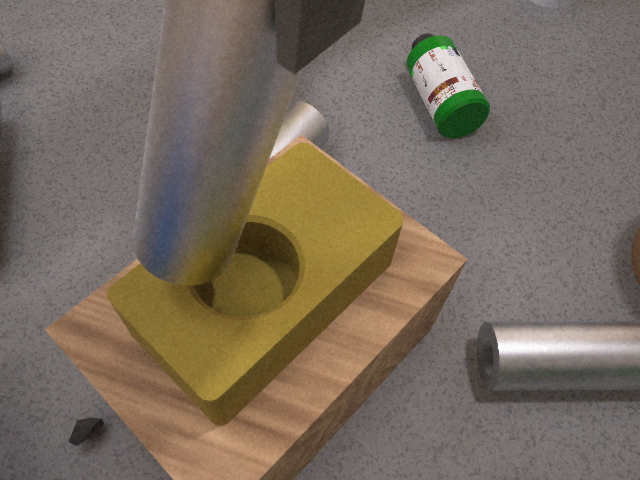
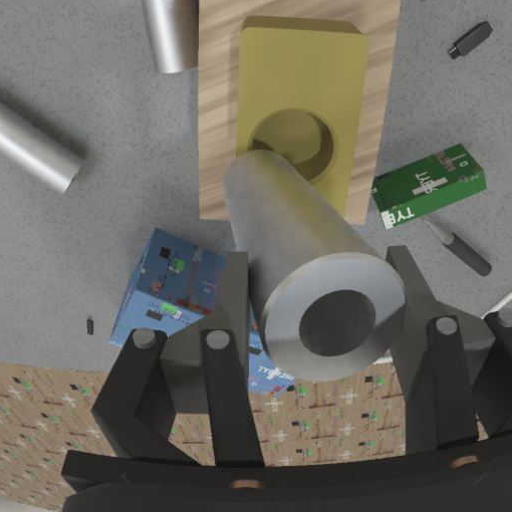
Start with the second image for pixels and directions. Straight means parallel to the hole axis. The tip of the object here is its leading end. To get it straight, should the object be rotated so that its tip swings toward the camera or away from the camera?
Toward the camera
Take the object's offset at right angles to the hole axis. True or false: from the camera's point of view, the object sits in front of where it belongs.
False
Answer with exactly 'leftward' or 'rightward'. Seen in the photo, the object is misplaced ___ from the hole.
leftward
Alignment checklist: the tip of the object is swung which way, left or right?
left
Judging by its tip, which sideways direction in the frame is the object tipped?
Left
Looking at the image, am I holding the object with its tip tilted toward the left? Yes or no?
Yes
